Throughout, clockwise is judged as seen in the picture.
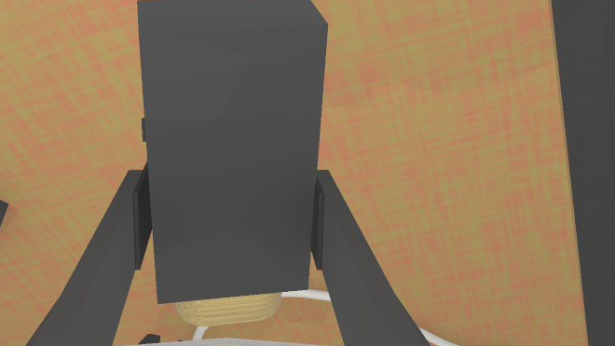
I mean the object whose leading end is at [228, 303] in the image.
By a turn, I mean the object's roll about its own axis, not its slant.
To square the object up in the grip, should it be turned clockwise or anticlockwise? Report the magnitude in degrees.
clockwise, 8°
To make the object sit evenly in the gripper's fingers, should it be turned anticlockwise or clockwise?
clockwise
